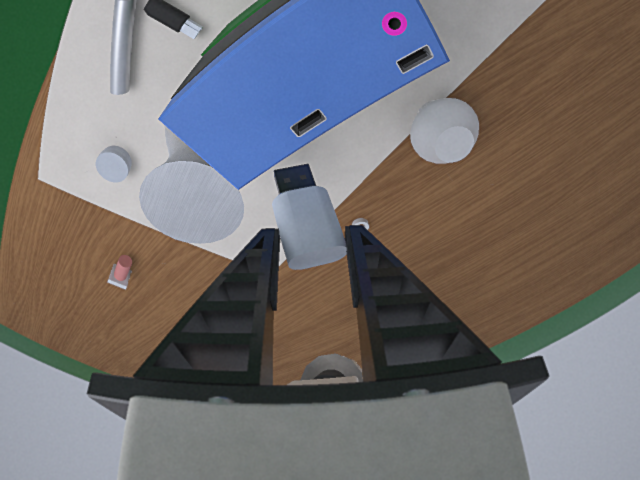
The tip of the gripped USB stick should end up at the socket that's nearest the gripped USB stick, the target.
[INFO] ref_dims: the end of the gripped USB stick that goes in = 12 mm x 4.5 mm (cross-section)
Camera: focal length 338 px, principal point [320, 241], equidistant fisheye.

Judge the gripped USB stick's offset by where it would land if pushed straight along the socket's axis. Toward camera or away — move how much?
8 mm toward the camera.

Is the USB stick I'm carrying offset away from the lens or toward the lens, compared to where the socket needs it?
It's offset away from the lens.

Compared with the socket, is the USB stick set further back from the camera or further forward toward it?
Further back

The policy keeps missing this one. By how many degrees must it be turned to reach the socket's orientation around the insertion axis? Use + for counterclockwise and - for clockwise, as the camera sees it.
35°

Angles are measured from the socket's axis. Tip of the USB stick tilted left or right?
Left

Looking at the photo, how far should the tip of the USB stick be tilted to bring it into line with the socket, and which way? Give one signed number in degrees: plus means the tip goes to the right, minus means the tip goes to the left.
11°

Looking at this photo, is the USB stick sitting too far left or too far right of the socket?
It's sitting too far left.

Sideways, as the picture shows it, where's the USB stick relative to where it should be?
Too far left

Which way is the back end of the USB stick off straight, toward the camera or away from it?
Away from the camera, by 14°.

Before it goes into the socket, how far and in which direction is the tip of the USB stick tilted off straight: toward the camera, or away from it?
14° toward the camera

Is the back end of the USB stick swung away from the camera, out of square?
Yes
